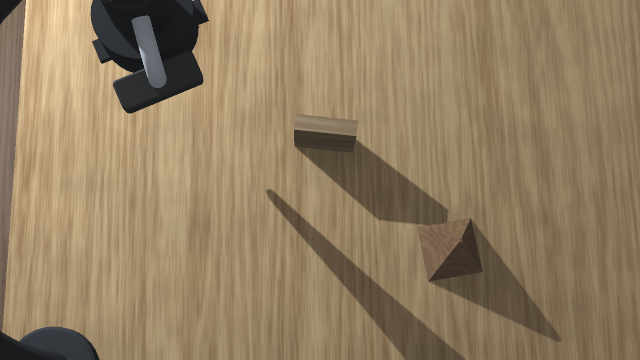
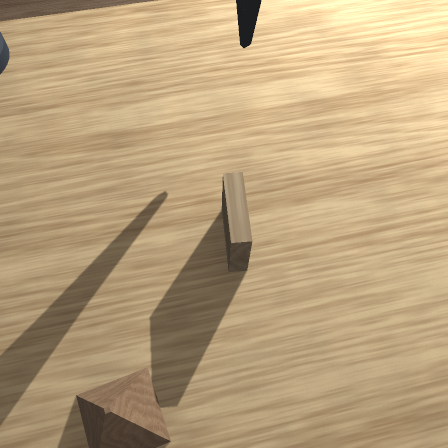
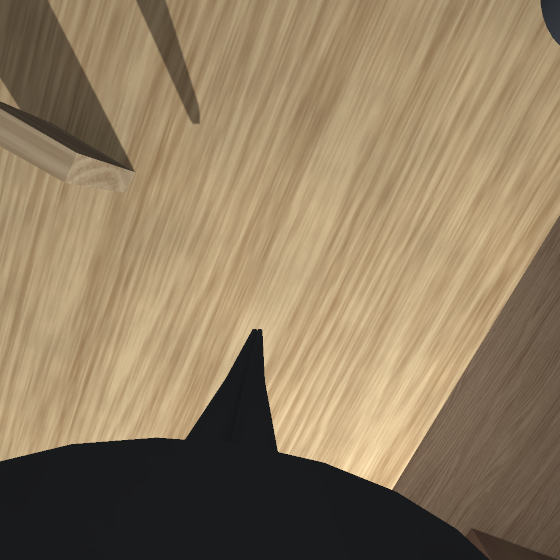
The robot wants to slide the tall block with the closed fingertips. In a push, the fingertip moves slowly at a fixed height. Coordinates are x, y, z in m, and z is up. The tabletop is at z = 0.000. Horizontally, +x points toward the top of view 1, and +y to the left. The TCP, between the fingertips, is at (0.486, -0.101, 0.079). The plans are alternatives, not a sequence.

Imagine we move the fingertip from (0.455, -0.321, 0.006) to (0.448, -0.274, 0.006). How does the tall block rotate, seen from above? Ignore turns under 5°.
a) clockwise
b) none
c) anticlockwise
b

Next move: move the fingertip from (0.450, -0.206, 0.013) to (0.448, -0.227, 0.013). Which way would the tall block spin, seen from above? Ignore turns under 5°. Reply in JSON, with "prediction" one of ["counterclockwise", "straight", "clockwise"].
{"prediction": "straight"}

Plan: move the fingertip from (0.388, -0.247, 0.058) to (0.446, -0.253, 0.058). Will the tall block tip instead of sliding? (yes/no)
yes

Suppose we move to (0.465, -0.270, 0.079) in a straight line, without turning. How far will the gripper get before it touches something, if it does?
All the way

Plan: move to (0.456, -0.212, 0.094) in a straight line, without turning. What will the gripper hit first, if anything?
Nothing

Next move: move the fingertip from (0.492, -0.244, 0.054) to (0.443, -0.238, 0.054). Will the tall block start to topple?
Yes.

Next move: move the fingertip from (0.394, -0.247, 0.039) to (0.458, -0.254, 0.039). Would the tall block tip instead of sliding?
Yes.

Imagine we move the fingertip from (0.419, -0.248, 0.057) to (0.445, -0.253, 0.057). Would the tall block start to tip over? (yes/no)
yes
